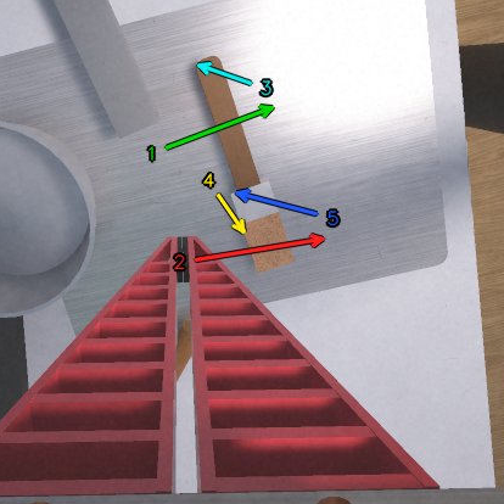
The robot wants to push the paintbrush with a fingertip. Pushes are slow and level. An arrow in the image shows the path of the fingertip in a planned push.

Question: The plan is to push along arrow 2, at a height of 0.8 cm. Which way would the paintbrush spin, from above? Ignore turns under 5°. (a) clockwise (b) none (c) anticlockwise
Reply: c

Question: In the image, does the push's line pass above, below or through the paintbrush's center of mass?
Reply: Below it

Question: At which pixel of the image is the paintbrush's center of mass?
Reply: (246, 179)

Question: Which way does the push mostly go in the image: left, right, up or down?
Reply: right
